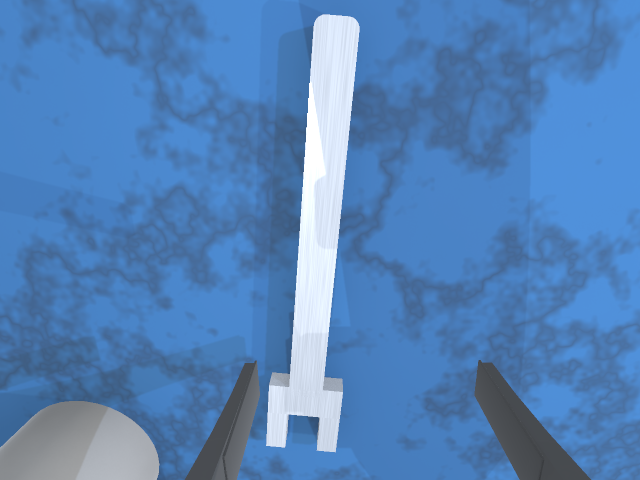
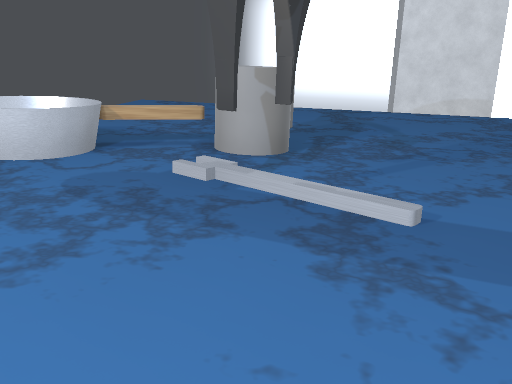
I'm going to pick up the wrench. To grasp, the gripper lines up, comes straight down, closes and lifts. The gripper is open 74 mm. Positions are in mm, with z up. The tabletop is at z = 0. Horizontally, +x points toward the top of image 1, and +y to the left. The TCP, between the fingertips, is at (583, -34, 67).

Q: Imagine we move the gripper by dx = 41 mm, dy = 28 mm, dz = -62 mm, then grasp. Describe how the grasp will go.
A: It's held firmly, and lifts cleanly.

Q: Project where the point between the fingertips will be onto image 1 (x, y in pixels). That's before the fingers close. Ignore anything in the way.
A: (298, 218)

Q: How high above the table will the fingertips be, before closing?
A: 5 mm

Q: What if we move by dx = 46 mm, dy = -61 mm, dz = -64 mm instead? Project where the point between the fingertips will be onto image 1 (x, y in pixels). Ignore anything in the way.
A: (487, 207)

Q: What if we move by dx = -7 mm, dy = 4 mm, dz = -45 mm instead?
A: (347, 326)

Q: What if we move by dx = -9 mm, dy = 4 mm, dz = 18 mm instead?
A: (358, 442)

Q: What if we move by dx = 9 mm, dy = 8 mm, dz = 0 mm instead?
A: (343, 353)
